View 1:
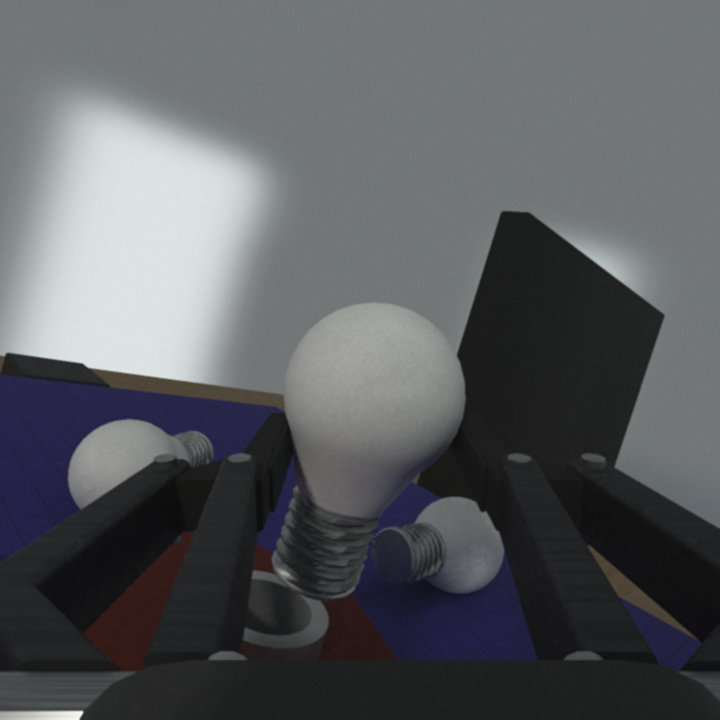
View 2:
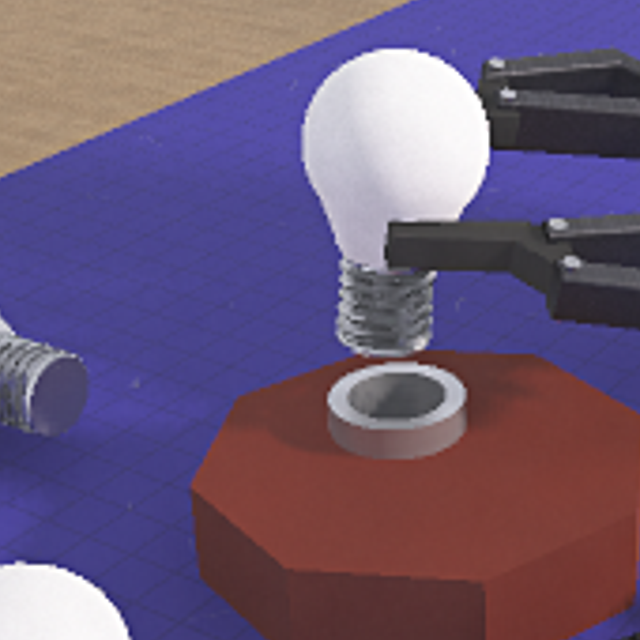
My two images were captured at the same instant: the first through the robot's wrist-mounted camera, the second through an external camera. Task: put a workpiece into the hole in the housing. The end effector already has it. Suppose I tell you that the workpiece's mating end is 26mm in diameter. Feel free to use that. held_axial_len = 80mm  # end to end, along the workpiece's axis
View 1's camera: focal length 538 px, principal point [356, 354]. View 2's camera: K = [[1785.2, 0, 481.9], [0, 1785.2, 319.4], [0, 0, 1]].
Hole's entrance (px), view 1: [266, 605]
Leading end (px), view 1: [313, 573]
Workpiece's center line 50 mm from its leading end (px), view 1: [367, 412]
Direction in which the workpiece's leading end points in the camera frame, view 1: [-0.30, 0.94, 0.16]
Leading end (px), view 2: [383, 339]
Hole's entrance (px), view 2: [396, 395]
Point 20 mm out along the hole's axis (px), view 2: [393, 329]
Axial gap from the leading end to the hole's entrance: 12.1 mm
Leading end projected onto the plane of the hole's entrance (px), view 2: [385, 378]
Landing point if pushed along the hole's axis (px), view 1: [302, 612]
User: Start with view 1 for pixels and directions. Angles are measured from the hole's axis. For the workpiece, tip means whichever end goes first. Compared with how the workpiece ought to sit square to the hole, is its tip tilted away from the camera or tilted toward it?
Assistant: Away from the camera
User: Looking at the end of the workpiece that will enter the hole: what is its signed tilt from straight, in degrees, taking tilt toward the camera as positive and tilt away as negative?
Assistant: -6°
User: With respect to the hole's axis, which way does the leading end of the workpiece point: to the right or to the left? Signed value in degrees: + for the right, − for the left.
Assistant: -1
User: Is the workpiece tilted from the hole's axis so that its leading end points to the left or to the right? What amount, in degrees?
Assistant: Left, 1 degree
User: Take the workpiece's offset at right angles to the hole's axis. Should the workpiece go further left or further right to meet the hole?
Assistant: left
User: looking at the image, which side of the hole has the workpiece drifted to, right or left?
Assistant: right
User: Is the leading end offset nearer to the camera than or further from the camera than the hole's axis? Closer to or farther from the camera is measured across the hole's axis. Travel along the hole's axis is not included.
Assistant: Further
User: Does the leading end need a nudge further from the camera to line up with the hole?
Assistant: No
